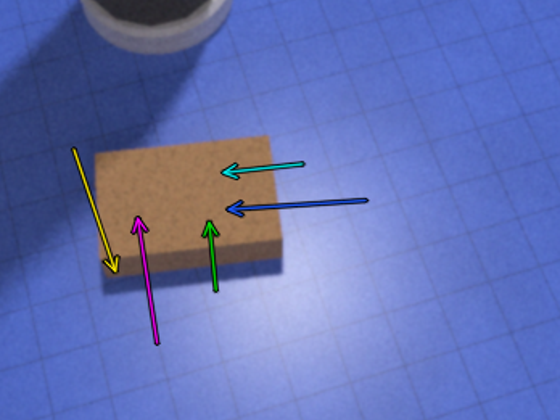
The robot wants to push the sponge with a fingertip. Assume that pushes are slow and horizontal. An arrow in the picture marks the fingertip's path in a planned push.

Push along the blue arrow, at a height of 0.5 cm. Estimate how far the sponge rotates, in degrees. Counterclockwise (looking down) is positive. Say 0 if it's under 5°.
0
